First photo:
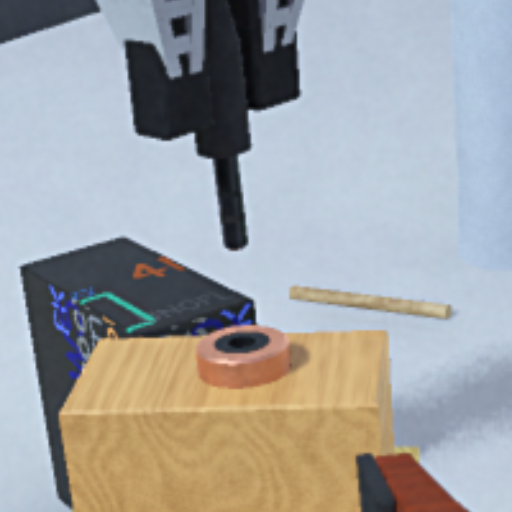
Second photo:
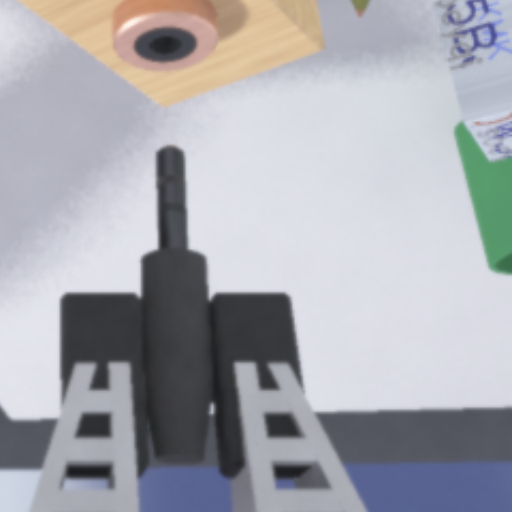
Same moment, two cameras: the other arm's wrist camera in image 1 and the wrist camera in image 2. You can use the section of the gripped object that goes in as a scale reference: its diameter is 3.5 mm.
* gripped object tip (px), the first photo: (236, 247)
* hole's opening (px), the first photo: (241, 342)
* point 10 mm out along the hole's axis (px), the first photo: (235, 276)
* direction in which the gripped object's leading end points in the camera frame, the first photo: [0.12, 0.87, 0.47]
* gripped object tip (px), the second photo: (170, 149)
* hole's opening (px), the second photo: (165, 44)
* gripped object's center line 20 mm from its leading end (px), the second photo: (175, 312)
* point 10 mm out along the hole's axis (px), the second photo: (170, 112)
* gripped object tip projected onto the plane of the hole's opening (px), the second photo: (163, 49)
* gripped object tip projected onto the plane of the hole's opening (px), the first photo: (245, 344)
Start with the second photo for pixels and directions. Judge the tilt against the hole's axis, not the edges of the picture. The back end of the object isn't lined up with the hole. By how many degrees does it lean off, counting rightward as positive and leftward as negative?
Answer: -2°
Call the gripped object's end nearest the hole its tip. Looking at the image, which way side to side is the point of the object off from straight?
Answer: Right
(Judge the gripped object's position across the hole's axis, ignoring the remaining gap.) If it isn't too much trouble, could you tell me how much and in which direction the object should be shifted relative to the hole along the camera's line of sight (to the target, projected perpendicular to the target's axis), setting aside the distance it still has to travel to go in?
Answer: 1.0 mm toward the camera
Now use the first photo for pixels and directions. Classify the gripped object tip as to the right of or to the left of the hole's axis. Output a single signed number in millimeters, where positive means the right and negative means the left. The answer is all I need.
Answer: 0.5
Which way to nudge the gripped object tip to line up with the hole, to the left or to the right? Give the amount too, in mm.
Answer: 0.5 mm left
